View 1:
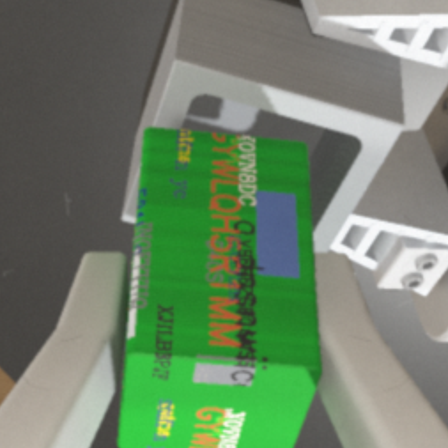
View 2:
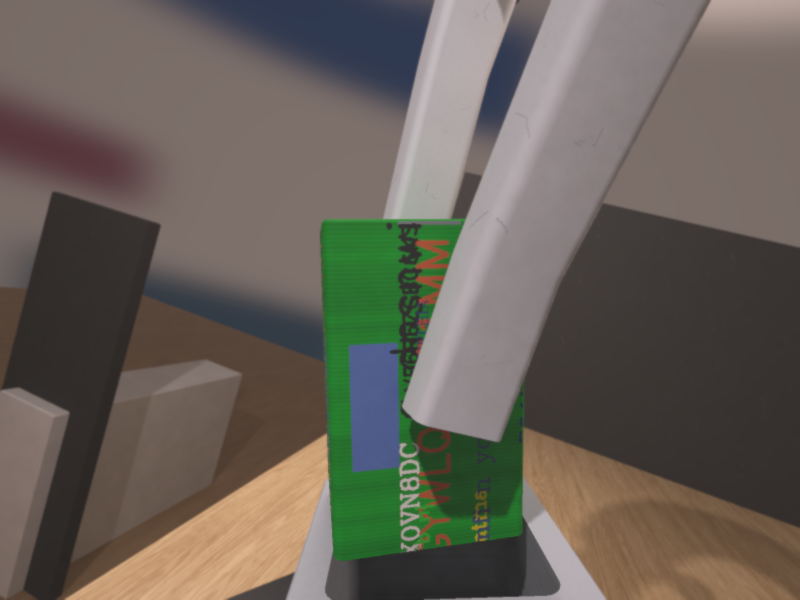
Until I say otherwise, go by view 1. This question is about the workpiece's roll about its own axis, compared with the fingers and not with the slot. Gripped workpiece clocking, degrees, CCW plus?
-7.2°

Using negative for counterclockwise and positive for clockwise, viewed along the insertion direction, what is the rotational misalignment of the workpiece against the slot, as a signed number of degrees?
-9.6°

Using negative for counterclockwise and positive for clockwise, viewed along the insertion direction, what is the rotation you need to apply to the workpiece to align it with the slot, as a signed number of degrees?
+9.6°

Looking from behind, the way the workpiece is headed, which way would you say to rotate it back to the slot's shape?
Clockwise.

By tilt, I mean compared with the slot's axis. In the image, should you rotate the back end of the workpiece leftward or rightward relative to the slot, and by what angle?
Leftward, 3.4°

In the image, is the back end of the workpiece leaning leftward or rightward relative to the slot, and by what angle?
Rightward, 3.4°

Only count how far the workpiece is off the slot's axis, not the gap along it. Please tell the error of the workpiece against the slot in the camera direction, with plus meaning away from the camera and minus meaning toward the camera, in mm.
+1.7 mm

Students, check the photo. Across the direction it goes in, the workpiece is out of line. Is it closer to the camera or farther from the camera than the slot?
Farther

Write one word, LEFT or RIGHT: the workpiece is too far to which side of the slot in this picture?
LEFT

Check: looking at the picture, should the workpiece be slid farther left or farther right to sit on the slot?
Farther right

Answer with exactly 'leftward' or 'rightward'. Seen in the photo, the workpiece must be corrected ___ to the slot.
rightward
